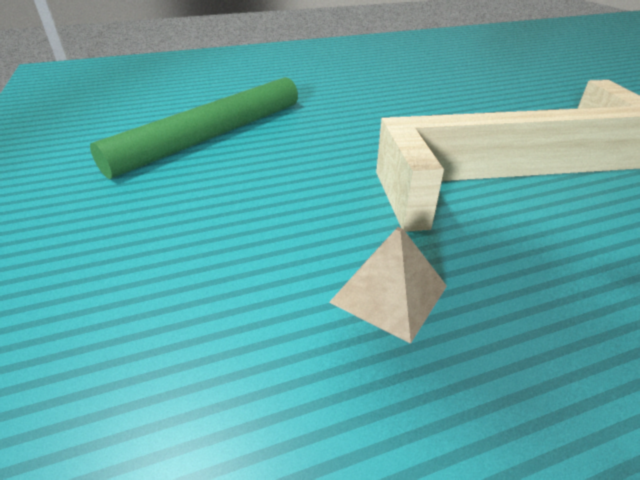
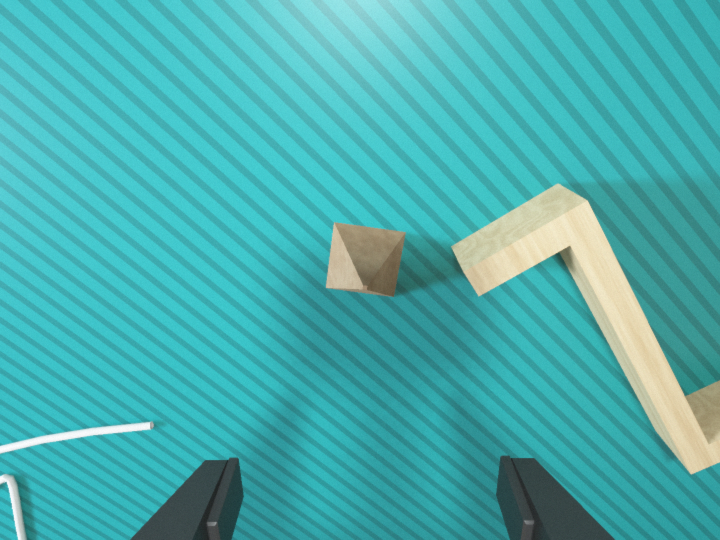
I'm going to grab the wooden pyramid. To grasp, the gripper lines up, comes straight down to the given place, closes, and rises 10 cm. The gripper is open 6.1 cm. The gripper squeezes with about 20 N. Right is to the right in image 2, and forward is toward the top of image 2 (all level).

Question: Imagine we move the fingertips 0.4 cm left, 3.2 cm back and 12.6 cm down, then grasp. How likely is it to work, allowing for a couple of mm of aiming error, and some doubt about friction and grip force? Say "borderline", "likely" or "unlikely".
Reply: unlikely

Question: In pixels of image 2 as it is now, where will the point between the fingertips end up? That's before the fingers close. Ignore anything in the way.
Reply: [358, 332]

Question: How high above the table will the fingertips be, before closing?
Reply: 2.3 cm

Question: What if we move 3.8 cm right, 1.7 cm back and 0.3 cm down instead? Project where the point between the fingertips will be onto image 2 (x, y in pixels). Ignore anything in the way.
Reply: [515, 519]

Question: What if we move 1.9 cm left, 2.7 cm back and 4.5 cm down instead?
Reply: [313, 435]

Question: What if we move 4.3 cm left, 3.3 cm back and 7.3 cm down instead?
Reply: [259, 401]
